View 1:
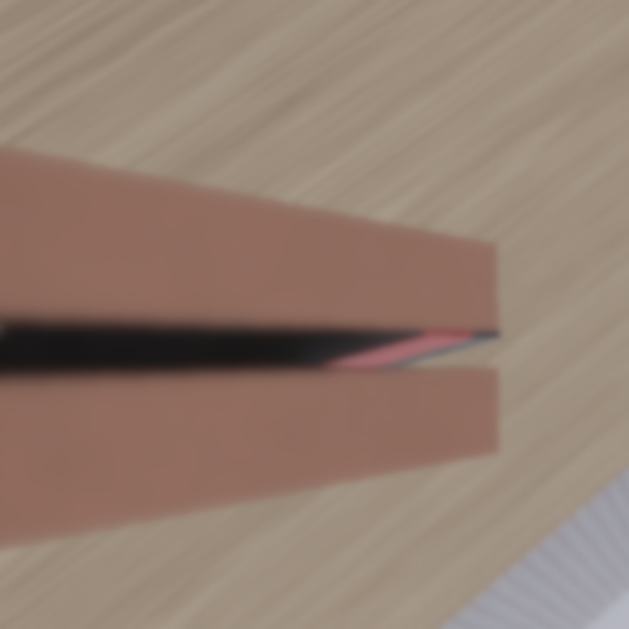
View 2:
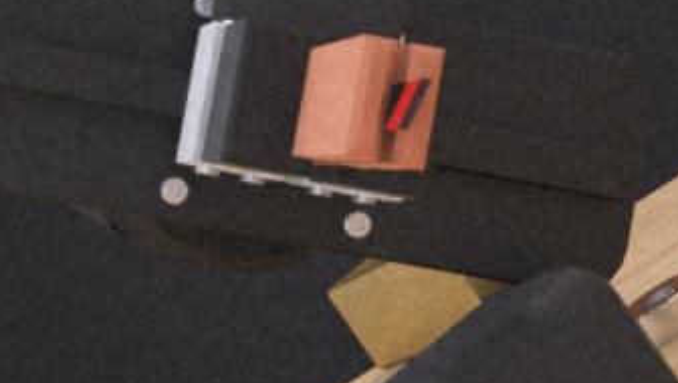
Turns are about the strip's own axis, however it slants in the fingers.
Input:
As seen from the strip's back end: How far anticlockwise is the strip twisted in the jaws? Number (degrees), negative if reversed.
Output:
15

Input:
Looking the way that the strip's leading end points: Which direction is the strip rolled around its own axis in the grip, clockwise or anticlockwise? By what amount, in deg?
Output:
15° anticlockwise

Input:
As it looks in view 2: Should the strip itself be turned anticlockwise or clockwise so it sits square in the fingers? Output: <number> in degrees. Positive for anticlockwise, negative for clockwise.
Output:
15

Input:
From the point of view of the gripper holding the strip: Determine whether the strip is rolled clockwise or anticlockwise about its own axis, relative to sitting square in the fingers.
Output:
anticlockwise
